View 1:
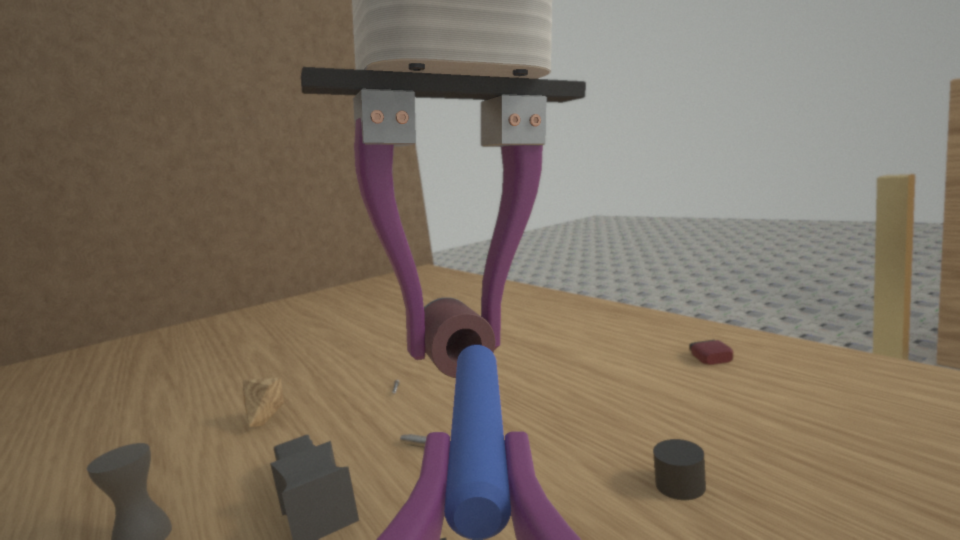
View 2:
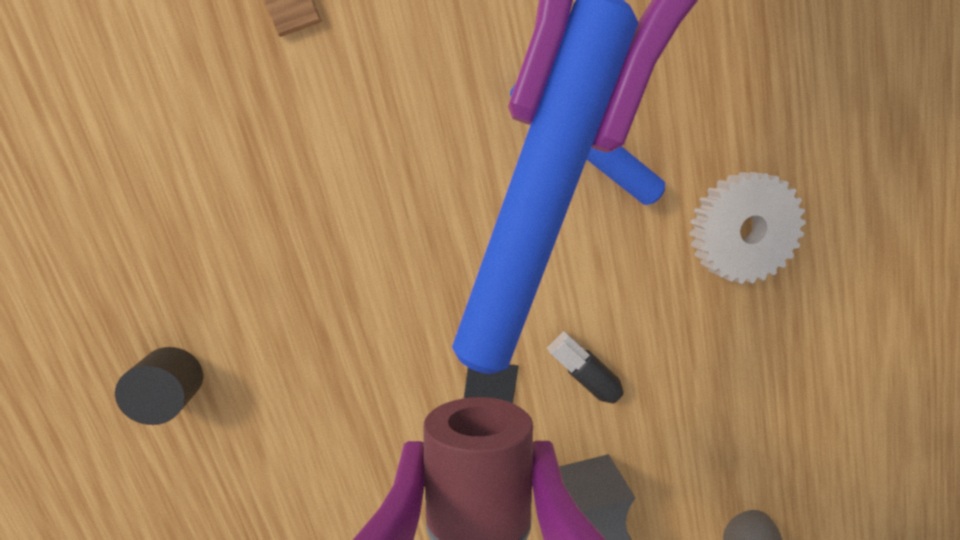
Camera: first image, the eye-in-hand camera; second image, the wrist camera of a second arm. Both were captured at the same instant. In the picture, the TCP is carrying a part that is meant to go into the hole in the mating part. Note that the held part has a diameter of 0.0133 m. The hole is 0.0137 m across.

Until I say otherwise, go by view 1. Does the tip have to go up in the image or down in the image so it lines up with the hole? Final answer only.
Up
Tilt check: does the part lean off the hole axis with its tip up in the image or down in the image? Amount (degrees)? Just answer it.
2° up
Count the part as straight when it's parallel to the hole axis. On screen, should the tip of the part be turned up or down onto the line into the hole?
down
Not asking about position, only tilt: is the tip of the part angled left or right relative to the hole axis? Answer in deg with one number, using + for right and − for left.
19
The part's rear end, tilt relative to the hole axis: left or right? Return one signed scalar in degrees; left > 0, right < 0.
19
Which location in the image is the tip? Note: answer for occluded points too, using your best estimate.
(476, 361)
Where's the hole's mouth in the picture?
(464, 346)
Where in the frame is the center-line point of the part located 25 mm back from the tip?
(477, 394)
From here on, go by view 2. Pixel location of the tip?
(477, 363)
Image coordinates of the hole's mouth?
(478, 420)
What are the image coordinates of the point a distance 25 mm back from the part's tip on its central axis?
(515, 258)
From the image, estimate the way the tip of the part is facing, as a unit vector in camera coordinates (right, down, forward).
[-0.33, 0.93, 0.17]
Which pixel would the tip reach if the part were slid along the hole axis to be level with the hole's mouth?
(477, 418)
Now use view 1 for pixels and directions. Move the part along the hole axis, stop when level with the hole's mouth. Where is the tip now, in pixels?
(464, 348)
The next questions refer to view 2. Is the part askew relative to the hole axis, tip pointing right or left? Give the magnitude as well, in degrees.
19° left
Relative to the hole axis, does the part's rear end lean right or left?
Right
